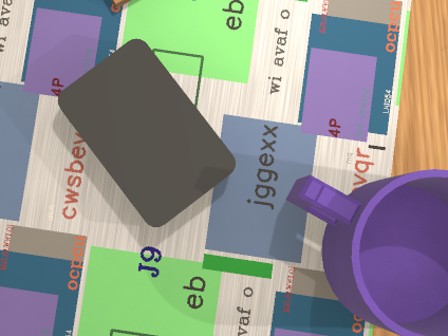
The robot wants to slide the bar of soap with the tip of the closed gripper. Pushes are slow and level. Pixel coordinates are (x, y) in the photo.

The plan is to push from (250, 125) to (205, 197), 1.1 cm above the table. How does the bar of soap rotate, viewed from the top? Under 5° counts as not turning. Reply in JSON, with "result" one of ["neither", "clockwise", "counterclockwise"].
{"result": "clockwise"}
